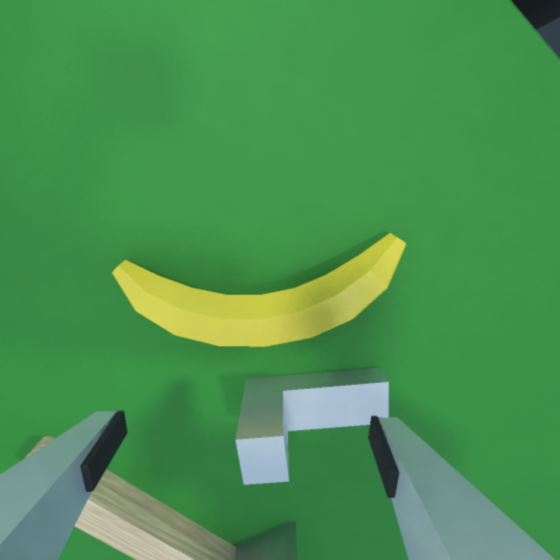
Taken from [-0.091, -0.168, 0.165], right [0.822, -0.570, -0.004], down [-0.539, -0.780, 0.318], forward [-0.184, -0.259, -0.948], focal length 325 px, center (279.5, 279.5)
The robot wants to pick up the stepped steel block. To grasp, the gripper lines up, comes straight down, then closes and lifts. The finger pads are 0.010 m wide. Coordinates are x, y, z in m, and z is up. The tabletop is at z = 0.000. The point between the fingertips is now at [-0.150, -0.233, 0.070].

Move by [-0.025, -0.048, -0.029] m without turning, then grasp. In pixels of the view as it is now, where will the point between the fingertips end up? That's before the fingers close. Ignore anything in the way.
[270, 468]

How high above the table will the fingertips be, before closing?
0.041 m

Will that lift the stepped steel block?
Yes.

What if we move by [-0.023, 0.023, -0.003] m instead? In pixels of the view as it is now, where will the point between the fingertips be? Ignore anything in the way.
[161, 405]

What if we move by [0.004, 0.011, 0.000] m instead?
[238, 398]
